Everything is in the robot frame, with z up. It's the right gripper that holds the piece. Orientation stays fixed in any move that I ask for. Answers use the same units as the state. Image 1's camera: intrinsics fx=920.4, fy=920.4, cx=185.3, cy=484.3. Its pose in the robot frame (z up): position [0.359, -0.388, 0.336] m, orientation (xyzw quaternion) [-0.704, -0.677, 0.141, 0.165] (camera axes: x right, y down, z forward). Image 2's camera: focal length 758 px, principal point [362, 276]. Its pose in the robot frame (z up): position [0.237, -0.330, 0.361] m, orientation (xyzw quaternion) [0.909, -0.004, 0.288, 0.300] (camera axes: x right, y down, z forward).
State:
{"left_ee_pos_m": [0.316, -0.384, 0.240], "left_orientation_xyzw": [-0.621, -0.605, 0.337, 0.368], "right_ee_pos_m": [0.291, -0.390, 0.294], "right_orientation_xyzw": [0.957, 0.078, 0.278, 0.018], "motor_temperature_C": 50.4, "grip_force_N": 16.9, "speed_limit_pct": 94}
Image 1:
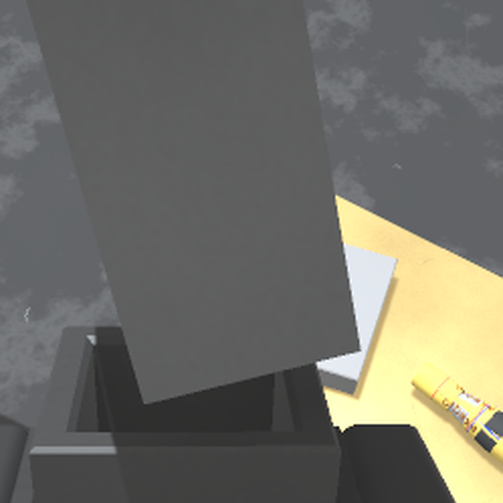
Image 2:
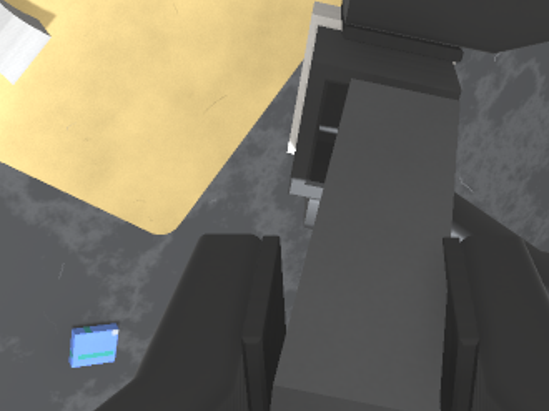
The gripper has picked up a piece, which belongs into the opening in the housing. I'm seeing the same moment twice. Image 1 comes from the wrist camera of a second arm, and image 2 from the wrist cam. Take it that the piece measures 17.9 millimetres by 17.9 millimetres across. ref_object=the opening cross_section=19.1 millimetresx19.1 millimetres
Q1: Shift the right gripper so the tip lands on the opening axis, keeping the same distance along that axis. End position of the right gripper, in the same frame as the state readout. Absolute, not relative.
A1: [0.288, -0.395, 0.292]
